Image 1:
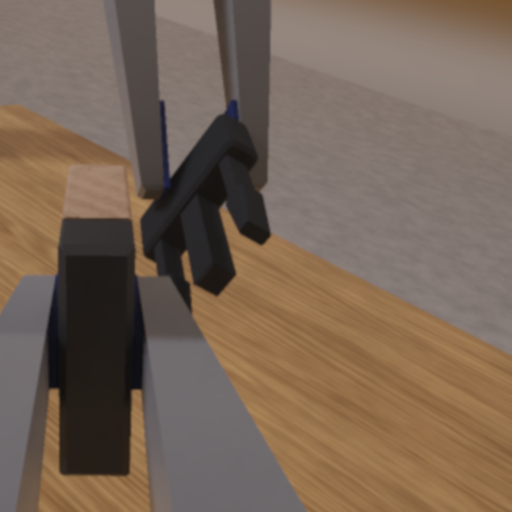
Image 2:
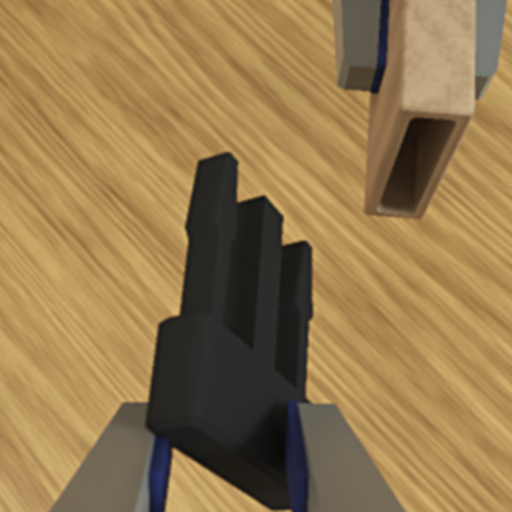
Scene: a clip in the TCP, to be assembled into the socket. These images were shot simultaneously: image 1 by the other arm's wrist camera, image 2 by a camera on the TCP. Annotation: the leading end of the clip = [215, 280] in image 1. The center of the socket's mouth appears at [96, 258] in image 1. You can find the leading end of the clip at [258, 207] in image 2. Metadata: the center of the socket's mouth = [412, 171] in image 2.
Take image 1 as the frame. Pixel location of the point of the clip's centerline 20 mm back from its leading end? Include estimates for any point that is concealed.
[203, 229]

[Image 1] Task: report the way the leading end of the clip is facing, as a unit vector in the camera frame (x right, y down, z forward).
[0.00, 0.50, -0.87]

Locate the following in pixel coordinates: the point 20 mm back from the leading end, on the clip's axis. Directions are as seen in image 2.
[250, 313]

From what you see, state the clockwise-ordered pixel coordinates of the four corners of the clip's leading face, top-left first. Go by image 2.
[195, 160], [229, 150], [314, 248], [283, 256]

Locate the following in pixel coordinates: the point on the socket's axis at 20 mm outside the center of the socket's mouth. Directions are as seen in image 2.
[408, 289]

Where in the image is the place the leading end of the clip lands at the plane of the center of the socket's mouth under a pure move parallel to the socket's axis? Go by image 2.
[261, 177]

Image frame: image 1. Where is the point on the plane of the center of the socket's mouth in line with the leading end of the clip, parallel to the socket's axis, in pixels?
[219, 292]

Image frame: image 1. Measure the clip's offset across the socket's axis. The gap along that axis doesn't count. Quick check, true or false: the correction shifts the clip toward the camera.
True

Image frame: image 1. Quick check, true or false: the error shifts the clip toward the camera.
False

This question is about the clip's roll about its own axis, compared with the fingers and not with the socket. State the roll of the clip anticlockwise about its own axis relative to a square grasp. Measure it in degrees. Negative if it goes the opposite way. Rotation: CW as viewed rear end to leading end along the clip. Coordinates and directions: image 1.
30

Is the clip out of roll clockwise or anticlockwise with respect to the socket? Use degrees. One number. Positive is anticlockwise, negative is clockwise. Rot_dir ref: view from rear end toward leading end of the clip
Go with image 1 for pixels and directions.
31

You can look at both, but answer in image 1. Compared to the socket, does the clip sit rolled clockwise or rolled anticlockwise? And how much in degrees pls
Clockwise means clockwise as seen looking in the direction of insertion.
31° anticlockwise

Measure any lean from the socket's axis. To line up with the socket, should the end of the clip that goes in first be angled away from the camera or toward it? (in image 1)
toward

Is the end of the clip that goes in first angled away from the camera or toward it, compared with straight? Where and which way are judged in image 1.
away

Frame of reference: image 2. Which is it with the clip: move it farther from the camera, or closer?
Move it closer to the camera, 4.8 mm.

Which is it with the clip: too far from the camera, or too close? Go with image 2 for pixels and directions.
Too far from the camera, 4.8 mm.
